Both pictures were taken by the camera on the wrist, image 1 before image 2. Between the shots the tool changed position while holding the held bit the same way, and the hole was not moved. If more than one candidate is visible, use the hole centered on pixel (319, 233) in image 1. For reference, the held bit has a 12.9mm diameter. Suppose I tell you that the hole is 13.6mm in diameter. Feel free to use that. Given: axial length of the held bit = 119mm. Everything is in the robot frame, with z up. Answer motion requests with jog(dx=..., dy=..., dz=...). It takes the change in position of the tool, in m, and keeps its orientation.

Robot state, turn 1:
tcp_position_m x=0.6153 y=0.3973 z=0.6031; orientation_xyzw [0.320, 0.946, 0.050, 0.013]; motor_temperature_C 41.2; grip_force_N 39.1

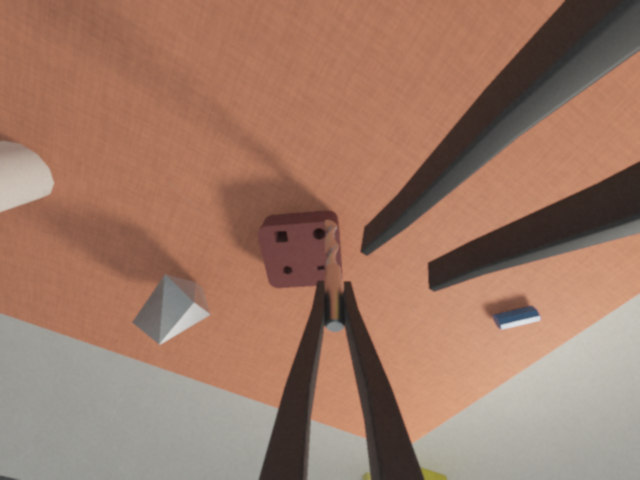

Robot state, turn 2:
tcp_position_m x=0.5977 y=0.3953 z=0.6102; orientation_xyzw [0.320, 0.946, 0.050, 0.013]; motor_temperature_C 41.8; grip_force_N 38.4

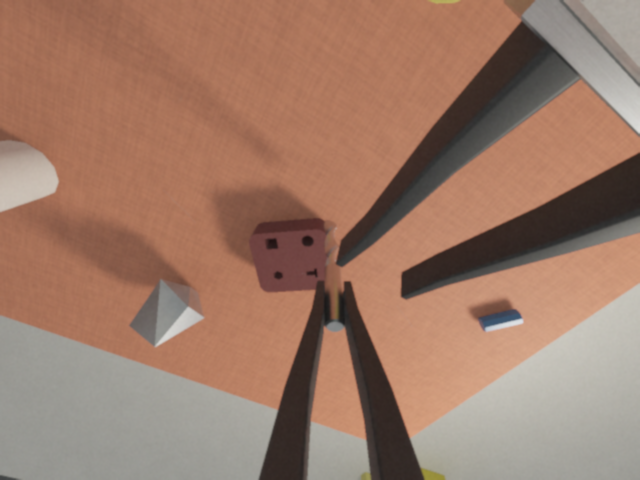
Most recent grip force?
38.4 N
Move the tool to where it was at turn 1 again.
jog(dx=0.0176, dy=0.0020, dz=-0.0071)
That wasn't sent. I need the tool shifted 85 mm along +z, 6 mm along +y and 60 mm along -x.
jog(dx=-0.0600, dy=0.0060, dz=0.0850)
